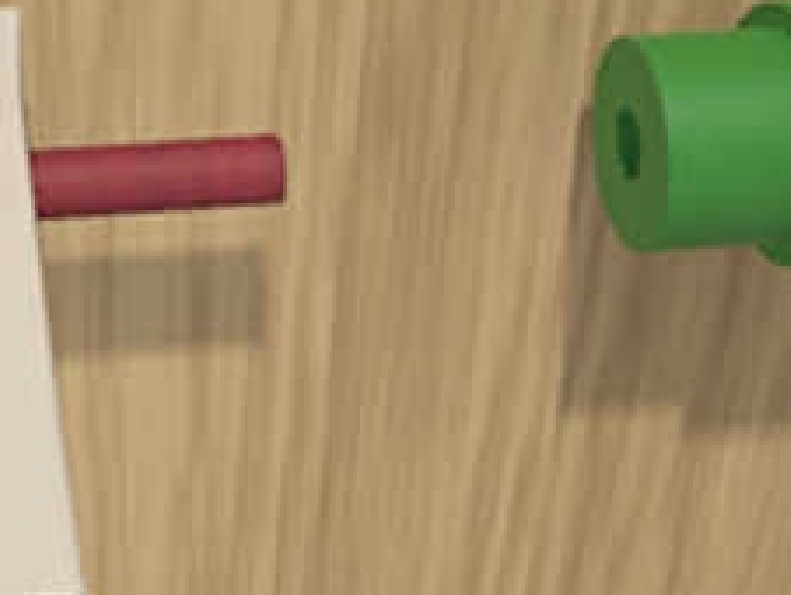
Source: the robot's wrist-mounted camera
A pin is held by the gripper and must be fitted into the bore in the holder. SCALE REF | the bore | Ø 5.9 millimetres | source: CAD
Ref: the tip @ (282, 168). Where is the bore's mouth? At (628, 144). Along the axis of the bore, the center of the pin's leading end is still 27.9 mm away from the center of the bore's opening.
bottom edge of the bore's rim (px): (631, 181)
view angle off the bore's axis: 70°
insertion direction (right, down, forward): [1.00, -0.07, 0.05]
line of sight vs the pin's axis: 82°
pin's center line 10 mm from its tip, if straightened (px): (156, 176)
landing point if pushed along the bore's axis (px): (630, 144)
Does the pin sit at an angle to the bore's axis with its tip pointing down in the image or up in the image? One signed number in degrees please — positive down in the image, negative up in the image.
0
